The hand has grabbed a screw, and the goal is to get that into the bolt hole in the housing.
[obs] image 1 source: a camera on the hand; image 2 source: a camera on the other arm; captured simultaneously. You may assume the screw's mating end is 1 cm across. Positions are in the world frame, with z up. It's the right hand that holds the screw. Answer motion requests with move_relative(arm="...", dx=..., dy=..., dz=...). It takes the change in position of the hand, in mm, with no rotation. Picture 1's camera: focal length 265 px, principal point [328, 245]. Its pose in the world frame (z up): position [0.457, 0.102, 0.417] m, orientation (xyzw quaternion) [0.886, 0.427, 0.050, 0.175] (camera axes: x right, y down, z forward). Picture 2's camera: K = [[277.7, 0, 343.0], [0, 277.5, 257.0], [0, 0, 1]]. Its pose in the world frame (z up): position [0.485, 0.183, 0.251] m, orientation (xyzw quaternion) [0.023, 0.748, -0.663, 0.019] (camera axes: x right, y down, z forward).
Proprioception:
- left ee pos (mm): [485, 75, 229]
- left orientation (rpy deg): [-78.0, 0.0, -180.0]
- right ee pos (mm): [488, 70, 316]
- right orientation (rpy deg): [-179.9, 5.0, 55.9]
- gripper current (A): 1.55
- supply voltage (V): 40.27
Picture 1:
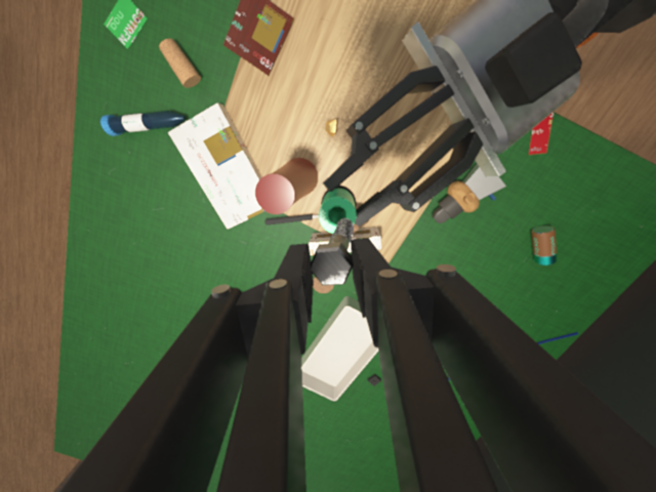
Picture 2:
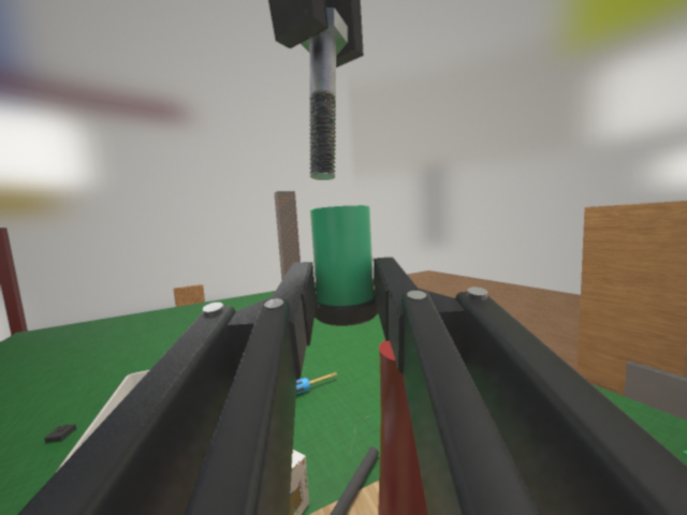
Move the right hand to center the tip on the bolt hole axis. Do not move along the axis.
move_relative(arm="right", dx=-6, dy=-2, dz=0)
